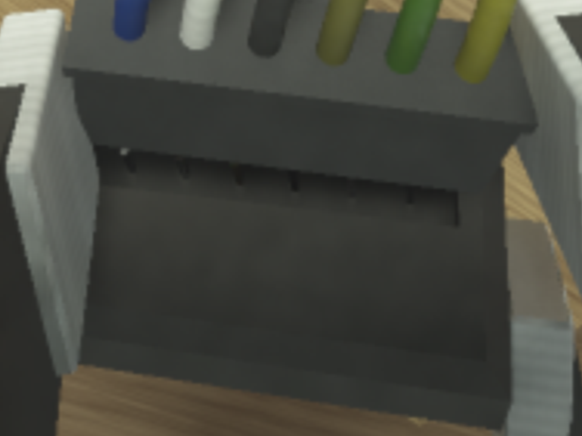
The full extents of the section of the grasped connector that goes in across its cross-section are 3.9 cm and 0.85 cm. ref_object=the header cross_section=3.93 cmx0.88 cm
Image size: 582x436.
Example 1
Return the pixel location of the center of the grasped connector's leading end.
(279, 126)
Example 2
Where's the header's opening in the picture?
(261, 160)
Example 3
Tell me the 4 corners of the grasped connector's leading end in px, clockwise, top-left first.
(93, 63), (474, 110), (480, 195), (79, 143)
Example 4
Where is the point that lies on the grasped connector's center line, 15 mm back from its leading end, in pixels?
(295, 58)
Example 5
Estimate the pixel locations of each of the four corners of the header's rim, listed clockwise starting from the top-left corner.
(89, 102), (458, 138), (459, 227), (71, 182)
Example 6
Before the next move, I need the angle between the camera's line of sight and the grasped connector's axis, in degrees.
23.6°
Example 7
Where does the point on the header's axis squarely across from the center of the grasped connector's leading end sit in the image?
(256, 138)
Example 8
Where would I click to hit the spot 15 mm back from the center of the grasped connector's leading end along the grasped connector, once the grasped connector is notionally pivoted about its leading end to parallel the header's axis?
(266, 59)
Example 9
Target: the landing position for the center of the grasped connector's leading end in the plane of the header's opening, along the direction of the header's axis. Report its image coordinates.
(283, 149)
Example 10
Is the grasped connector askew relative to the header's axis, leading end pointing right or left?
left
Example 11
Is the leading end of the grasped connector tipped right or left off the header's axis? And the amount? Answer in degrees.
left, 9.9°
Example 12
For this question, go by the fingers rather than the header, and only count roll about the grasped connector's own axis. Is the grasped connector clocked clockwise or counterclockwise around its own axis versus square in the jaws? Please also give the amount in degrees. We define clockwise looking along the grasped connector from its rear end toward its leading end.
clockwise, 10.5°
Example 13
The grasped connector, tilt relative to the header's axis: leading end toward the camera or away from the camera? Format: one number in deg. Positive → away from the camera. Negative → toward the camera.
1.5
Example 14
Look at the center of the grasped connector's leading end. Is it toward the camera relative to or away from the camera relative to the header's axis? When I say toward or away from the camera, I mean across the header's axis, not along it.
away
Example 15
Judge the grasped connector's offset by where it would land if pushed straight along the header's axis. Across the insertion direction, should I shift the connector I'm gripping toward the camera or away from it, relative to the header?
I should shift it toward the camera.
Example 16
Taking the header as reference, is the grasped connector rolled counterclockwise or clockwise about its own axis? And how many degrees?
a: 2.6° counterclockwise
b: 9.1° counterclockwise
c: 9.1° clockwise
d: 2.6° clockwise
a
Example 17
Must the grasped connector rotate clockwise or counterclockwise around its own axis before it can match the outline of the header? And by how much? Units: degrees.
clockwise, 2.6°
